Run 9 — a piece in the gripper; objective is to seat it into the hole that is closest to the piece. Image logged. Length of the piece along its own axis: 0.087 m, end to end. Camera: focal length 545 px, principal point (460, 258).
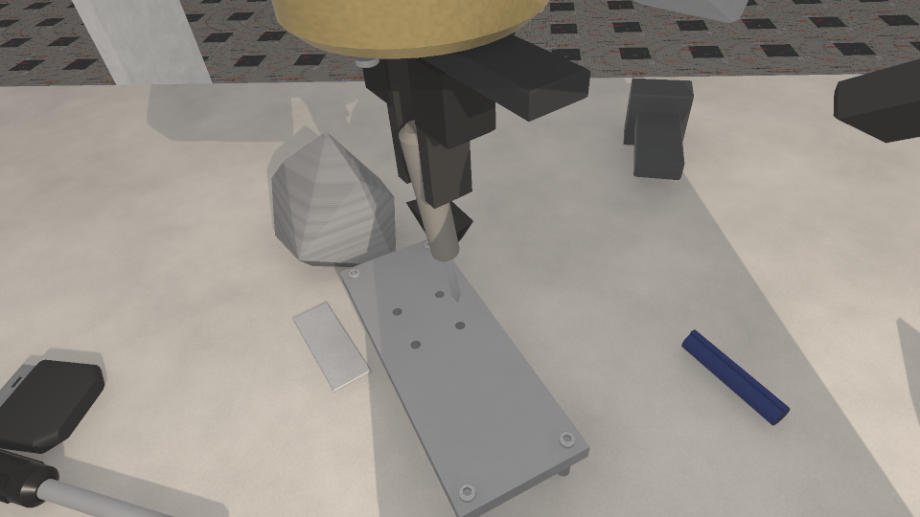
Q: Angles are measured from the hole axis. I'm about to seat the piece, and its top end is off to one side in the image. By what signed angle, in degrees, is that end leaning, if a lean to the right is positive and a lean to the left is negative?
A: -4.5°

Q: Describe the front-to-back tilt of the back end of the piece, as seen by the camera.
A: Leaning toward the camera

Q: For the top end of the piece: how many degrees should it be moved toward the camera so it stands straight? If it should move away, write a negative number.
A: -8.4°

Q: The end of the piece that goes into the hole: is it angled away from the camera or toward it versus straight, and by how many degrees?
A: Away from the camera, 8.4°
